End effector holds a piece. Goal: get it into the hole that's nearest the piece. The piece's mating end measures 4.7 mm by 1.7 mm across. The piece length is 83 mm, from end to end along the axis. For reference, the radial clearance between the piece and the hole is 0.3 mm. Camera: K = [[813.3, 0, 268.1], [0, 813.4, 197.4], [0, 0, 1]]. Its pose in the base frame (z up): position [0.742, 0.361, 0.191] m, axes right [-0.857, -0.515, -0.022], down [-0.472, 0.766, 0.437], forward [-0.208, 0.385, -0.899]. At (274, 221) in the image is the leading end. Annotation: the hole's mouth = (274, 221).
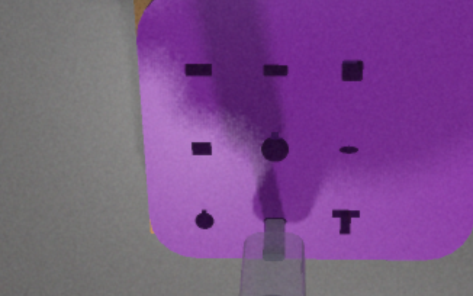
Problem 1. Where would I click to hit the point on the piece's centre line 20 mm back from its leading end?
(273, 266)
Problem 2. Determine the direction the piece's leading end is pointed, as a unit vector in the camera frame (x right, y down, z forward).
[0.02, -0.44, 0.90]
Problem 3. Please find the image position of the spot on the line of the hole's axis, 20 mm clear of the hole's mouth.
(273, 266)
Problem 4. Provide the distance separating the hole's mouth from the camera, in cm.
18.6 cm
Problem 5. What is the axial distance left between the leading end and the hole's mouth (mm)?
0
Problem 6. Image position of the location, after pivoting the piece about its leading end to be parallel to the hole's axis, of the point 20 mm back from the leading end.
(273, 266)
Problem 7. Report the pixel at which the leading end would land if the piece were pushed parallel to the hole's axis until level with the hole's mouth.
(274, 221)
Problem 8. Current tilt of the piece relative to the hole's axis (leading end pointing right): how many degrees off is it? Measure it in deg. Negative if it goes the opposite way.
0
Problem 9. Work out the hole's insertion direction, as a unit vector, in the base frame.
[0.00, 0.00, -1.00]
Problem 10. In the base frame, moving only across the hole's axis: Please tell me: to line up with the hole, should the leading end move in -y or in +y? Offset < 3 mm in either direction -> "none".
none
